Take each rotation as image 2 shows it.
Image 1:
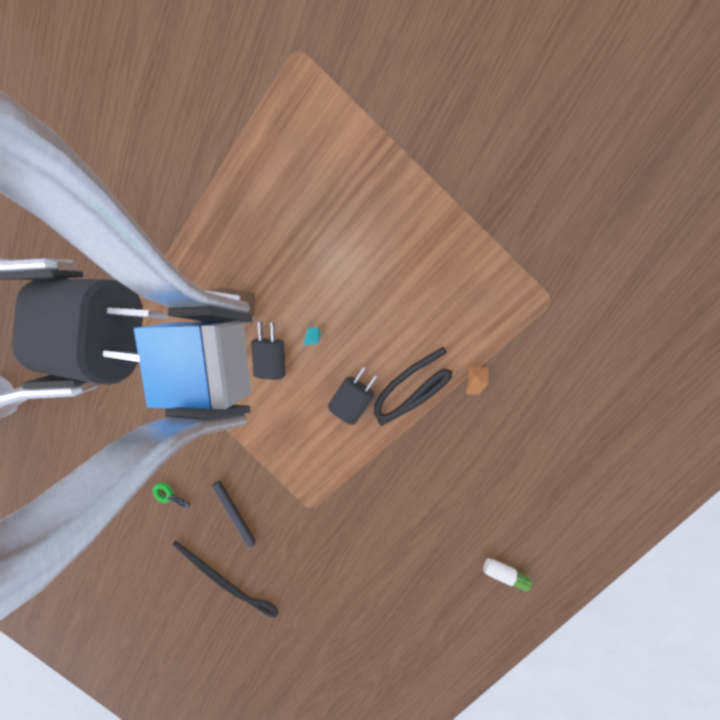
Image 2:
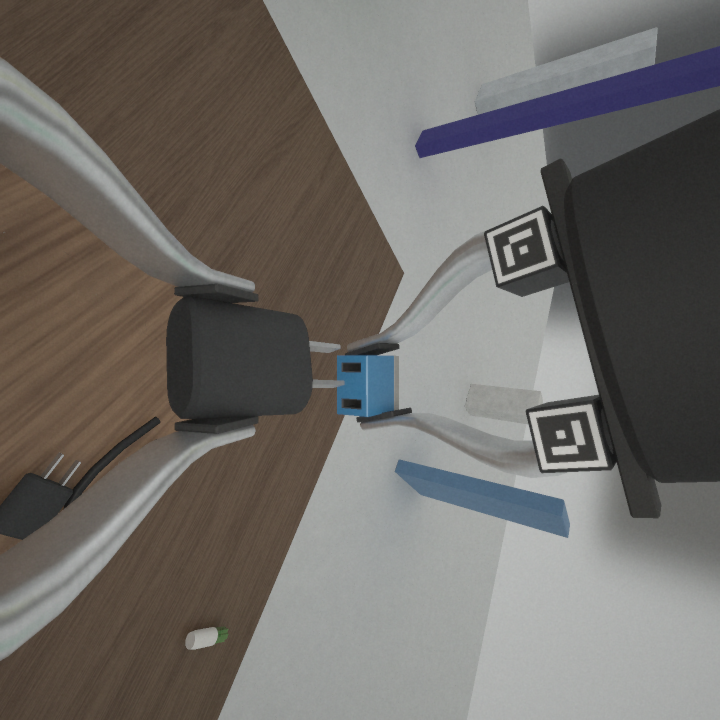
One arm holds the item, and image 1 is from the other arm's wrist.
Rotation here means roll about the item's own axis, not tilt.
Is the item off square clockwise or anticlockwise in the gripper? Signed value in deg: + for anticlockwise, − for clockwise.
13
